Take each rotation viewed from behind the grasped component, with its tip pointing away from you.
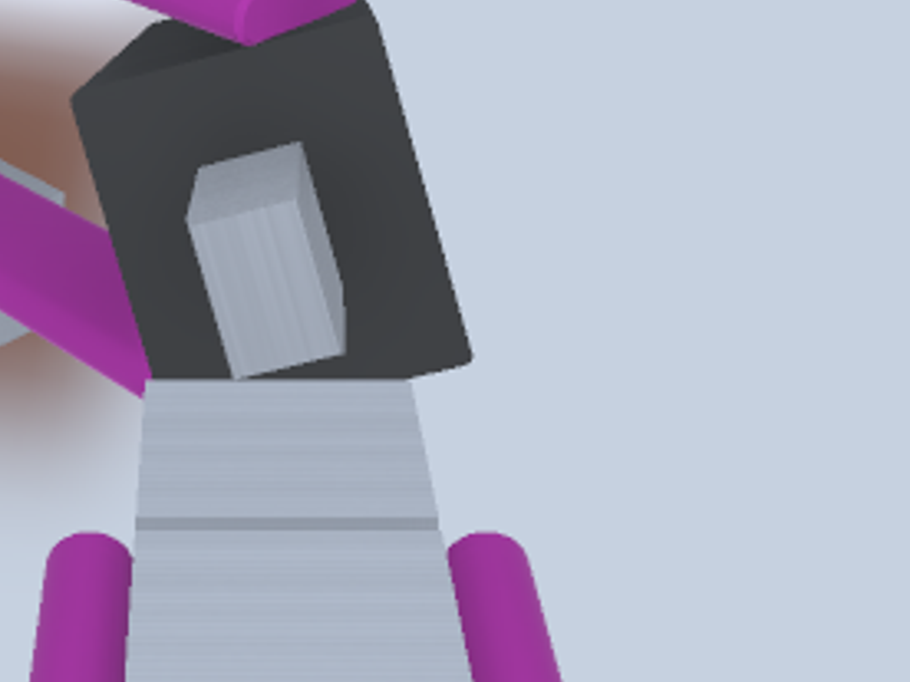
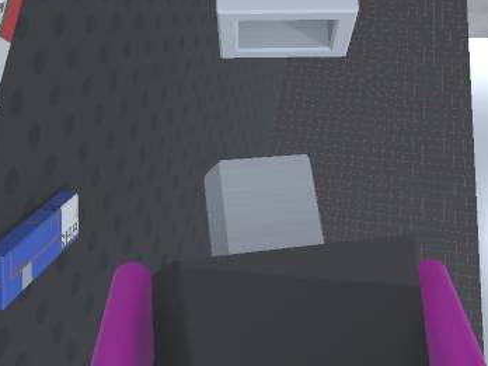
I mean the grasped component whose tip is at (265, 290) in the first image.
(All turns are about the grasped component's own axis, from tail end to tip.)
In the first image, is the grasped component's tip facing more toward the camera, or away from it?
toward
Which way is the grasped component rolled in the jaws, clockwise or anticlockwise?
clockwise
